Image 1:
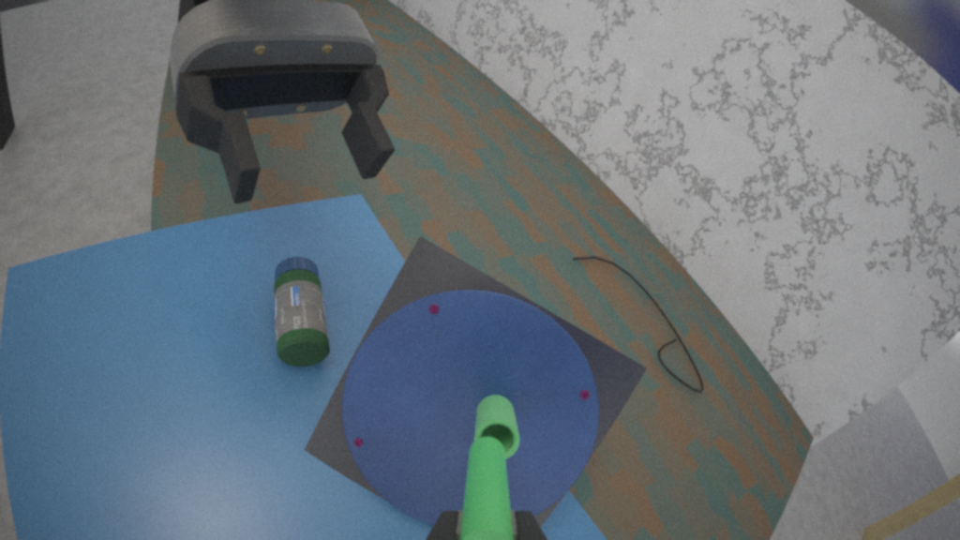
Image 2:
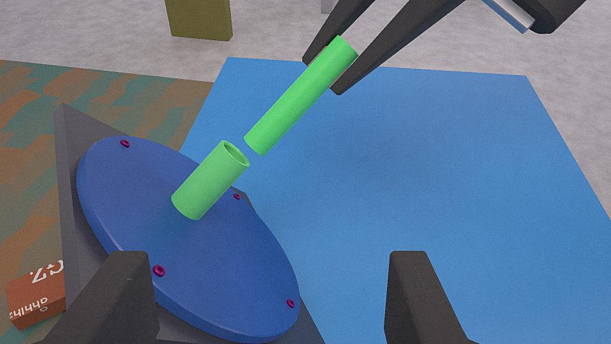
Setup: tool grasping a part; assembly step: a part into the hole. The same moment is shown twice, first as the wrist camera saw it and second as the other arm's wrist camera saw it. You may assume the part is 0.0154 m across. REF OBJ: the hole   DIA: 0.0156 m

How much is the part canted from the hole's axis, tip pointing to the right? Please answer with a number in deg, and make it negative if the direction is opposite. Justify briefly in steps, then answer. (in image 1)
Tip at (487, 452)
50 mm back along its center line: (486, 509)
If it were straight, that would be at (486, 509)
The difference has a component of 0.0 px to the left
At about 3.07 px/mm, that's 0.0 / 3.07 = 0.0 mm
Its back end leans asin(0.0 / 50) = 0° that way
Answer: 0

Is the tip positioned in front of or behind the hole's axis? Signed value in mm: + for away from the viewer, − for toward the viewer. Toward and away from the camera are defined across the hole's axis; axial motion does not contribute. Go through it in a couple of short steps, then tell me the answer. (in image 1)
Image 1: tip at (487, 452), hole at (497, 440)
Image 2: tip at (254, 146), hole at (235, 153)
Let g be the gap along the axis, d the offset away from image 1's camera, and s the offset to the right in image 1
s ≈ -4.6 mm
In image 1 it looks 5.2 mm out along the axis: 0.37 g + 0.93 d + 0.03 s = 5.2
In image 2 it looks 9.7 mm out along the axis: 0.96 g + 0.25 d + 0.09 s = 9.7
Solving: g = 10.1 mm, d = 1.7 mm
Answer: 1.7

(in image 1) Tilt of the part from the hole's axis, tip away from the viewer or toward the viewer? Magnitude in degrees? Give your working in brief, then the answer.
If it were straight, the part would be seen about 23° from end-on
It's seen about 23° from end-on
Its back end leans 23 - 23 = 0°
Answer: 0°
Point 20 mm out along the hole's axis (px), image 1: (498, 457)
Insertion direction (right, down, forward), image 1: [0.02, 0.02, 1.00]
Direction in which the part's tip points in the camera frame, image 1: [0.02, 0.02, 1.00]
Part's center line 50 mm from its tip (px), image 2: (316, 79)
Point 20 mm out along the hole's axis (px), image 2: (259, 127)
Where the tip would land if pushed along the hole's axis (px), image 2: (242, 159)
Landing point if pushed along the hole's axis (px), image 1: (487, 444)

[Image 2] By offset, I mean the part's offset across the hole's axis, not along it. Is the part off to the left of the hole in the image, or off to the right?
It's off to the right.

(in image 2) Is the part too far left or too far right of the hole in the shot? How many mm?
Right, 5.0 mm
